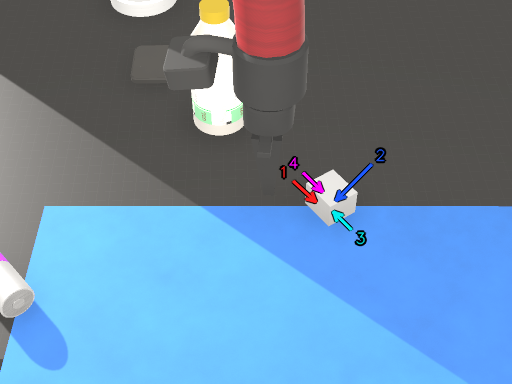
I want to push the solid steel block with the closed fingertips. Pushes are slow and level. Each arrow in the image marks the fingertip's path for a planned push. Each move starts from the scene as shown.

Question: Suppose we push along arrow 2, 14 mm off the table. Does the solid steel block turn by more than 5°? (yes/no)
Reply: yes

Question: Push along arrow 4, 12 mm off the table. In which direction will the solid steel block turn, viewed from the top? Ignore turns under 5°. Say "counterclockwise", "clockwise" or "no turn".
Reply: no turn
